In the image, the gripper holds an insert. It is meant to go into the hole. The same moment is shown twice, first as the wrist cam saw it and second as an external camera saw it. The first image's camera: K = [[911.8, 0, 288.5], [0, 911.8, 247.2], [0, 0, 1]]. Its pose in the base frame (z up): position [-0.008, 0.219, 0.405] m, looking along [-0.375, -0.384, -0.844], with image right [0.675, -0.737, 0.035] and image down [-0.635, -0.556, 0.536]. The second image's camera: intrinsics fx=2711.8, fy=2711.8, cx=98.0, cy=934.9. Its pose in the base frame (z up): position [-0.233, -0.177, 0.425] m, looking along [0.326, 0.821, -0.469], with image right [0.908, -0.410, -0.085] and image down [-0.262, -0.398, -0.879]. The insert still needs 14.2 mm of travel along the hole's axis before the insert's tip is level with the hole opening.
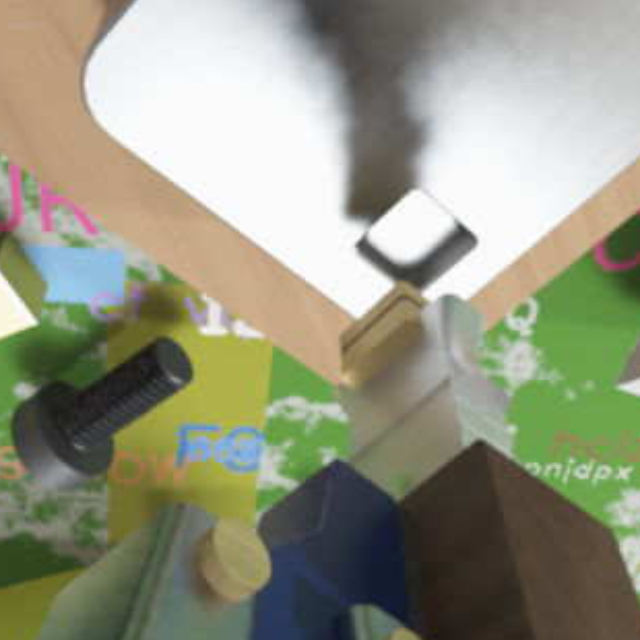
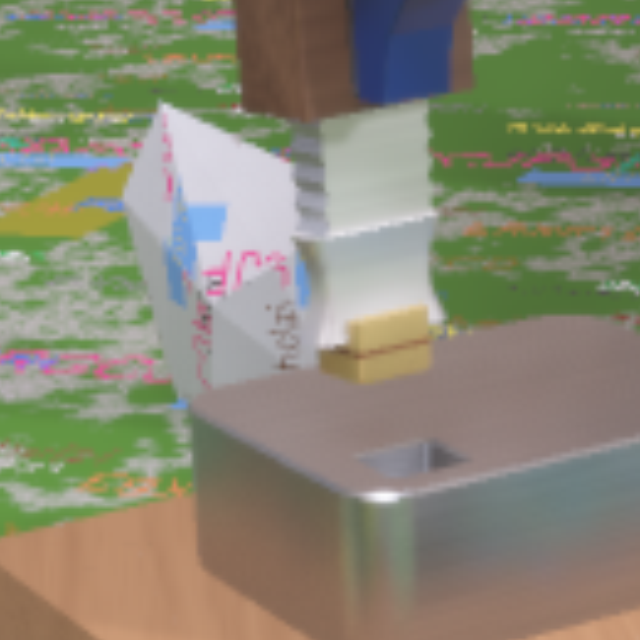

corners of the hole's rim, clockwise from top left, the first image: [352, 248], [417, 189], [479, 241], [414, 296]
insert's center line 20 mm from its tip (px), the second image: [365, 229]
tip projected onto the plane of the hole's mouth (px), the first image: [388, 270]
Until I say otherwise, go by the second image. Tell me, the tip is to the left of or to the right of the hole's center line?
left
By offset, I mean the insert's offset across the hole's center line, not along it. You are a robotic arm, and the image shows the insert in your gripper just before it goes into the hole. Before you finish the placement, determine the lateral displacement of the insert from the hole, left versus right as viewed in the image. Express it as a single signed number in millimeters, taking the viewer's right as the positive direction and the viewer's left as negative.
-4.8 mm
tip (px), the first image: [402, 331]
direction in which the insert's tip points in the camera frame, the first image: [0.00, -0.51, 0.86]
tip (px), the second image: [375, 370]
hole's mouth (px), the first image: [415, 245]
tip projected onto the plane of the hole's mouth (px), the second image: [378, 465]
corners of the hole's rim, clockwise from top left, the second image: [352, 455], [427, 438], [471, 459], [395, 477]
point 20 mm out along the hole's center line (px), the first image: [441, 332]
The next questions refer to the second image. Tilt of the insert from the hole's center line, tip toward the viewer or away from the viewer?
toward
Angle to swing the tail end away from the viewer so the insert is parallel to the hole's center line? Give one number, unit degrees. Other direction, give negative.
-2.4
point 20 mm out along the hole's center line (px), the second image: [407, 322]
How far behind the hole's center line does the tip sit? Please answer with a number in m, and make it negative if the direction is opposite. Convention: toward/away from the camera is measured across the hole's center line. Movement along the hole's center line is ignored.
-0.0028
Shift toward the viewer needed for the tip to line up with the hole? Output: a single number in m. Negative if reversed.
-0.0028
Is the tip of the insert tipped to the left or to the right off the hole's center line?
right
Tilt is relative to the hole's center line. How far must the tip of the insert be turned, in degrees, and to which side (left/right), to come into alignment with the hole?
1.6 degrees, left
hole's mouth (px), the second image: [411, 457]
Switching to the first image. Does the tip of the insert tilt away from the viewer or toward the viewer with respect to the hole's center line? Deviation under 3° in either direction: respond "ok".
ok
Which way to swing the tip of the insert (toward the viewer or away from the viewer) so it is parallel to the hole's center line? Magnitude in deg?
2.3° toward
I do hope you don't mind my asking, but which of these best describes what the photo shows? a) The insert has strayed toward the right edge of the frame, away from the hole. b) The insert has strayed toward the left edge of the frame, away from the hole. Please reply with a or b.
b
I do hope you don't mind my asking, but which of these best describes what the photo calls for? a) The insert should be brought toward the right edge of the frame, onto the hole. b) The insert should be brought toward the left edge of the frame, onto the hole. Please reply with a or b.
a
